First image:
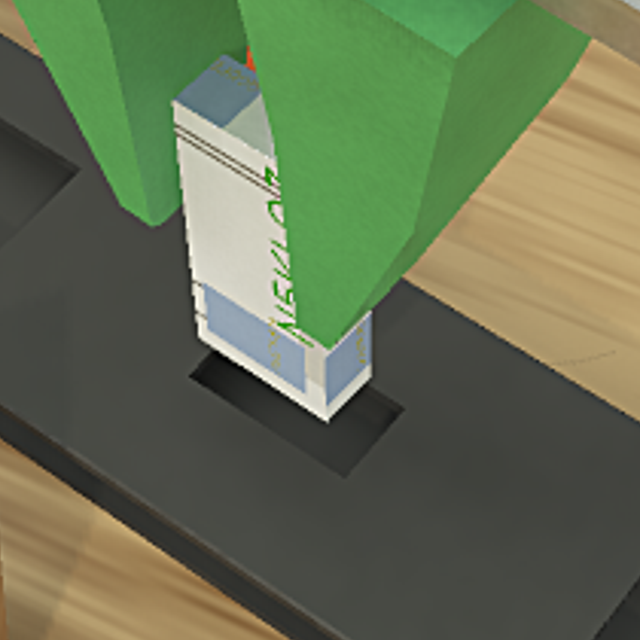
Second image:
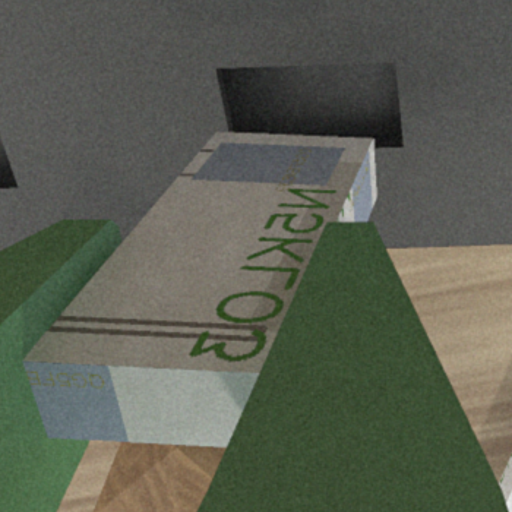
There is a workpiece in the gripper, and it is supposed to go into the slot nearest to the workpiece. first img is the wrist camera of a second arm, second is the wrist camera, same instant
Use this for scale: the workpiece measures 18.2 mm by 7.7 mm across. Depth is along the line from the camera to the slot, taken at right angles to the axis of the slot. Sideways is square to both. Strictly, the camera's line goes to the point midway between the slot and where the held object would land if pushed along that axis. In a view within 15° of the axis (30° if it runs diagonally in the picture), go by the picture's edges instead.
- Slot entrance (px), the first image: (296, 392)
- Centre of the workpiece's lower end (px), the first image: (284, 356)
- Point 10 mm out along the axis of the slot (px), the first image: (298, 344)
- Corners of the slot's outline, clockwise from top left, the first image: (250, 309), (405, 408), (344, 478), (188, 376)
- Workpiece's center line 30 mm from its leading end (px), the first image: (272, 181)
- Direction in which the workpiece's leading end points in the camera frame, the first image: [0.08, 0.60, 0.80]
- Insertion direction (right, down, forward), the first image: [0.03, 0.56, 0.83]
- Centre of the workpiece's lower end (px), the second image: (298, 164)
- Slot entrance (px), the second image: (312, 108)
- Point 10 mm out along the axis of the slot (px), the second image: (296, 143)
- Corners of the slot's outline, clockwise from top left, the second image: (215, 68), (395, 62), (403, 147), (233, 153)
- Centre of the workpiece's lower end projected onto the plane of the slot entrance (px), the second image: (314, 127)
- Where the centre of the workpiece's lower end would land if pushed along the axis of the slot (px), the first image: (282, 407)
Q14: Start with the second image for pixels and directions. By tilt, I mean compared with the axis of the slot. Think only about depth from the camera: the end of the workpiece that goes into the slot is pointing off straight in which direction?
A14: Toward the camera
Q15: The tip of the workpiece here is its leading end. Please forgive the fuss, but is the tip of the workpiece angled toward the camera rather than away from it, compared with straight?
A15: Yes
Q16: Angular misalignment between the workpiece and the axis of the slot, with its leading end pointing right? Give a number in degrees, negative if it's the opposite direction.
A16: 4
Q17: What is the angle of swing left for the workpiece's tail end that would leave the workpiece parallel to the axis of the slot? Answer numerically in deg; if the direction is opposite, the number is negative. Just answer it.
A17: -4
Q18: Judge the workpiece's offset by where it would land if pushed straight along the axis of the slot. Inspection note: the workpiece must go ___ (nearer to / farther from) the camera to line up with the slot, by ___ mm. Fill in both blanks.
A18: Nearer to, 2.2 mm
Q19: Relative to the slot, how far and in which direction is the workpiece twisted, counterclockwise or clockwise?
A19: It's twisted 3° clockwise.
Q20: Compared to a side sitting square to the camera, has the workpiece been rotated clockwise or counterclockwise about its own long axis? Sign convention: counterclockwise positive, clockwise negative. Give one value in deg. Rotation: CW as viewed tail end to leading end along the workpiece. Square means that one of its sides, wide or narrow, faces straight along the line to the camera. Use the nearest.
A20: 32
